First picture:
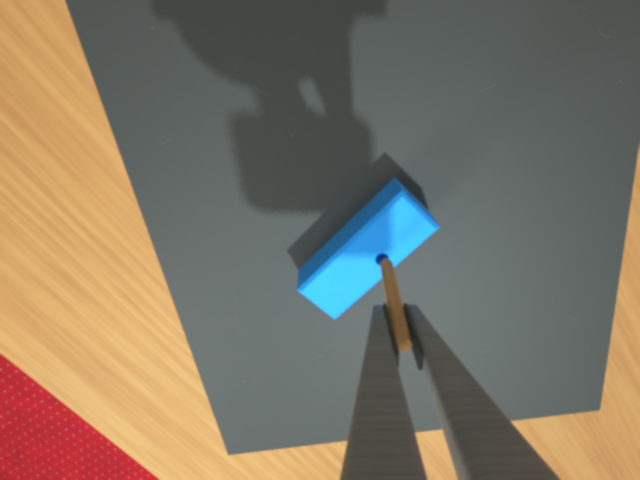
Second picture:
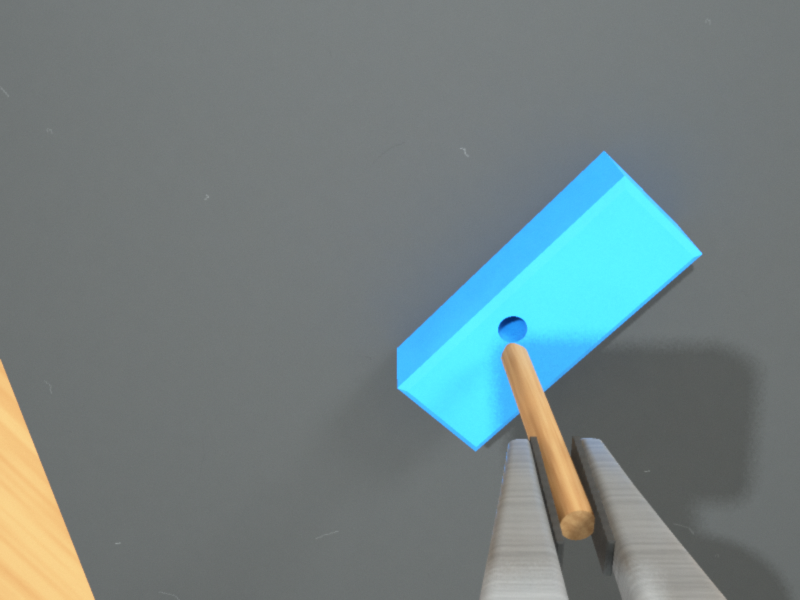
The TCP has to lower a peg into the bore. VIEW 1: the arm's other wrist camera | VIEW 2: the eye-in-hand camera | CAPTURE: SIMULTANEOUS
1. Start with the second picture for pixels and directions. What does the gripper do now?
Tilt the peg's back end 3° left, pivoting on its tip. Move the peg 1.5 mm right and 2.0 mm closer to the camera. Then guide it straight in.

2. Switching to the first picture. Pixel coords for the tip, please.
(385, 261)

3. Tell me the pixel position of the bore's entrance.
(382, 259)

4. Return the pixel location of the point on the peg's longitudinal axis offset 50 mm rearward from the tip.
(396, 316)

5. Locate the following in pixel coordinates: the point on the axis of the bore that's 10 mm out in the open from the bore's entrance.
(384, 268)

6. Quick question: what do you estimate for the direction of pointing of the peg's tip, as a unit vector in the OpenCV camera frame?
[0.05, -0.42, 0.91]

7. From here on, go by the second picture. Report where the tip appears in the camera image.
(511, 349)

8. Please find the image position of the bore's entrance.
(512, 329)

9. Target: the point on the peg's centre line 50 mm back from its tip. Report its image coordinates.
(555, 465)

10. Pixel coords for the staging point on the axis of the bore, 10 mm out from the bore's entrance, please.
(517, 347)

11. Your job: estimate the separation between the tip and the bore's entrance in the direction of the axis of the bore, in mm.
6.4 mm

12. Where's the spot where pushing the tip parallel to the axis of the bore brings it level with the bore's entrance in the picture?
(508, 337)

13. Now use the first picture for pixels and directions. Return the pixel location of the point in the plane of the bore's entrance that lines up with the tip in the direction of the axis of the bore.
(384, 255)

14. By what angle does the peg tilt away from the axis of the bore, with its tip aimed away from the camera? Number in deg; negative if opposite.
+1
